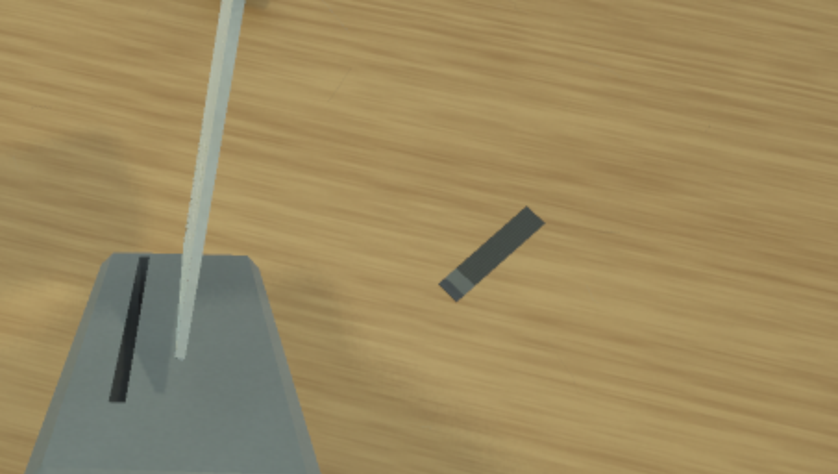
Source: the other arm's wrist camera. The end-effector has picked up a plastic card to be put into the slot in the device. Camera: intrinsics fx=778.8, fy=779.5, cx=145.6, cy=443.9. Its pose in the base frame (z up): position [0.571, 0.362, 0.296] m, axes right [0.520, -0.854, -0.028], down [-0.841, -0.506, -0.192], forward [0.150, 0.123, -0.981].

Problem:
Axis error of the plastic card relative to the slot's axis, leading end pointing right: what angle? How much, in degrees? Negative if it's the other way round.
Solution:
-7
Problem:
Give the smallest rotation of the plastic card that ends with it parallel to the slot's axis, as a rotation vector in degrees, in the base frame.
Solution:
[-3, -5, 6]
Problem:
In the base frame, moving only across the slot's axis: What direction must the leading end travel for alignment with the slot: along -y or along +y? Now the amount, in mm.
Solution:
+y, 6.1 mm
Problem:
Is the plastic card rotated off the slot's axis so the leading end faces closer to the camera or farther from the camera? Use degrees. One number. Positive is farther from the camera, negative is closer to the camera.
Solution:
-3
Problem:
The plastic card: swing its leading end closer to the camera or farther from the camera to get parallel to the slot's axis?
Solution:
Farther
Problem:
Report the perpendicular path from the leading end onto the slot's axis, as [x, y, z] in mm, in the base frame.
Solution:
[-1.7, 6.1, -1.8]
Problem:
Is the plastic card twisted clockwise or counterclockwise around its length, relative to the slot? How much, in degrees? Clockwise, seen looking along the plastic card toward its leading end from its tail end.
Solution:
Clockwise, 1°
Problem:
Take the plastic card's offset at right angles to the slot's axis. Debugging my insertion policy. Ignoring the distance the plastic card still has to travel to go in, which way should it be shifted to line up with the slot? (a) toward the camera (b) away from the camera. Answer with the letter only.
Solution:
b
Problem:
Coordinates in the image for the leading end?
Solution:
[183, 287]
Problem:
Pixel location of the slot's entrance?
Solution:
[134, 311]
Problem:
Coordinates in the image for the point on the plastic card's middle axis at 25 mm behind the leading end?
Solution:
[220, 59]
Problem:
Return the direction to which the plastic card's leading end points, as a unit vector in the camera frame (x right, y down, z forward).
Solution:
[-0.14, 0.89, 0.43]
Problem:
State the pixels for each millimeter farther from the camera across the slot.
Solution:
2.5
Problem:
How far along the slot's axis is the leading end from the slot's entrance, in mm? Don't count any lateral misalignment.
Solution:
3.9 mm
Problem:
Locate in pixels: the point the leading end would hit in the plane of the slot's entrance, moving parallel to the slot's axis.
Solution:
[182, 318]
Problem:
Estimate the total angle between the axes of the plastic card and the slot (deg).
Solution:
8°
